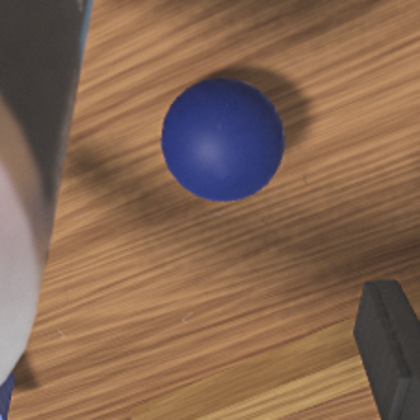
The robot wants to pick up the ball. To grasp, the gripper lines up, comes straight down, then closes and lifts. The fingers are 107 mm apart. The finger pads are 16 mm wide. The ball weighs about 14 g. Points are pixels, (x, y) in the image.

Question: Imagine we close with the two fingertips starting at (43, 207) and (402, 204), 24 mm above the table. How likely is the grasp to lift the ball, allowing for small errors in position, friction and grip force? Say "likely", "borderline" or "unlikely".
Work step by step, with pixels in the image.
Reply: Way in: clear.
The fingers overlap it by 7 mm from their tips.
They meet a corner or a slope.
That's too steep for friction to hold.
Answer: unlikely
